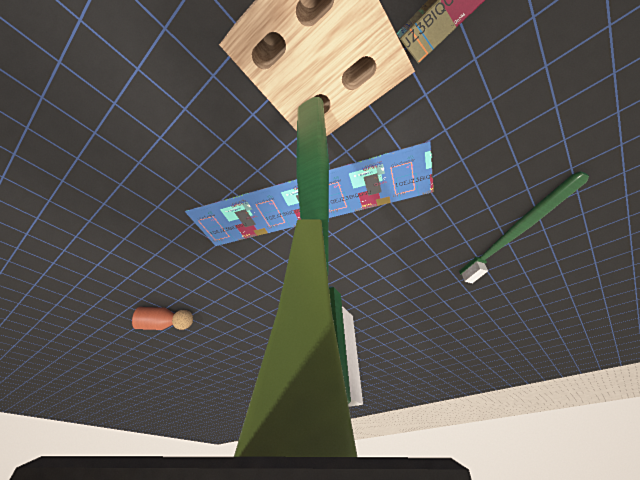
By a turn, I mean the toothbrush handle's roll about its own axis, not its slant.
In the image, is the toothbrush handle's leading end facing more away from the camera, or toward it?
Away
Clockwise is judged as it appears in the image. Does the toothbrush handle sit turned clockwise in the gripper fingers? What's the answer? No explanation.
No
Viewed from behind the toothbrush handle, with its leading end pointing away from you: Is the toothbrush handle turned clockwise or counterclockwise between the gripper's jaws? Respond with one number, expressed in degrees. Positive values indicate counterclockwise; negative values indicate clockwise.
28
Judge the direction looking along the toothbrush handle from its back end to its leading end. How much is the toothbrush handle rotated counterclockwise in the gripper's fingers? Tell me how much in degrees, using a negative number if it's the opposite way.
28
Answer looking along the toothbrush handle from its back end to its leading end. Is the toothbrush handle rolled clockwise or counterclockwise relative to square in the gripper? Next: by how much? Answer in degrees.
Counterclockwise, 28°
